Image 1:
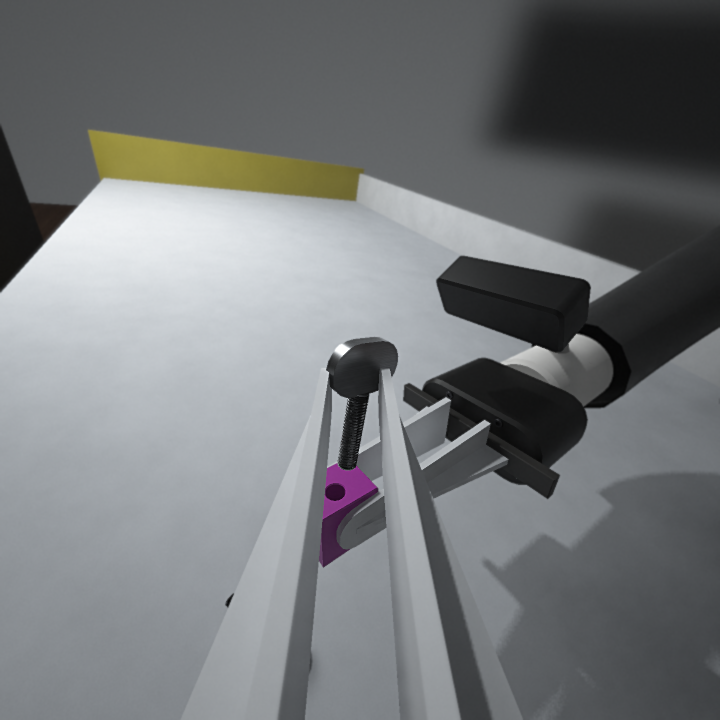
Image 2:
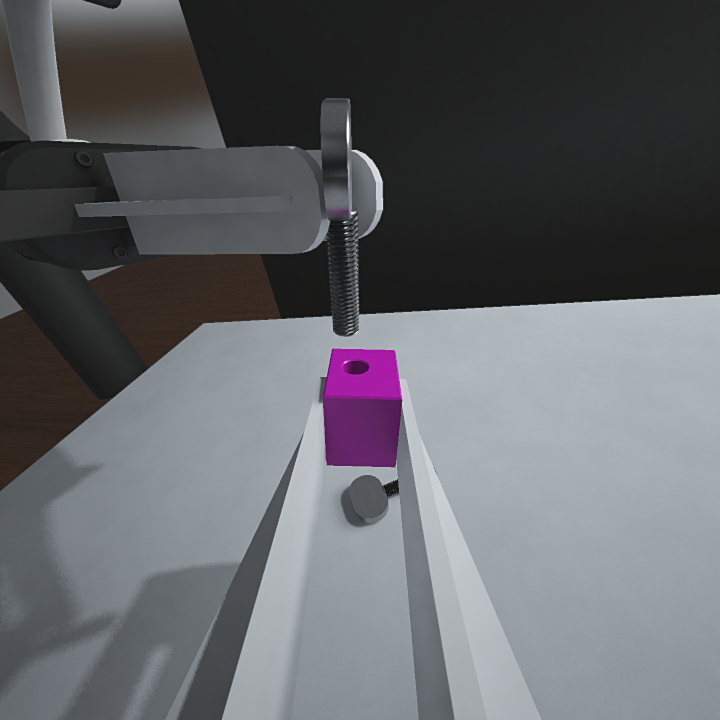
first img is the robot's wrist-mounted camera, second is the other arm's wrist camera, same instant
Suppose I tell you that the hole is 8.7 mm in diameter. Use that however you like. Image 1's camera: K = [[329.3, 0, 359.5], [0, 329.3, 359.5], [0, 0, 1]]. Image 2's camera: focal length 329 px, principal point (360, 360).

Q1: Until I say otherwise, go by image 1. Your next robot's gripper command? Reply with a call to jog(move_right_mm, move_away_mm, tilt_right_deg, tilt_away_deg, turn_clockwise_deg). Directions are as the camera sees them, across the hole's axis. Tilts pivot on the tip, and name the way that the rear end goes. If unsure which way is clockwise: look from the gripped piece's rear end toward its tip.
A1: jog(-4.8, 0.2, -8, -4, 0)
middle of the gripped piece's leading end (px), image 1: (346, 464)
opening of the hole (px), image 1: (335, 491)
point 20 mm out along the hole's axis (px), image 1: (334, 456)
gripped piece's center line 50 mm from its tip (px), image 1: (366, 350)
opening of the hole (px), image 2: (355, 366)
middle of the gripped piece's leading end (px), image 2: (346, 329)
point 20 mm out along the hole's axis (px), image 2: (355, 310)
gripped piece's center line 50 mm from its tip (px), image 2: (337, 123)
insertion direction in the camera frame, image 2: [-0.01, 0.85, 0.52]
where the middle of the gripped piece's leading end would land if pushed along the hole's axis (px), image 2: (346, 373)
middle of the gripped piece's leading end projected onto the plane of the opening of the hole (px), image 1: (346, 491)
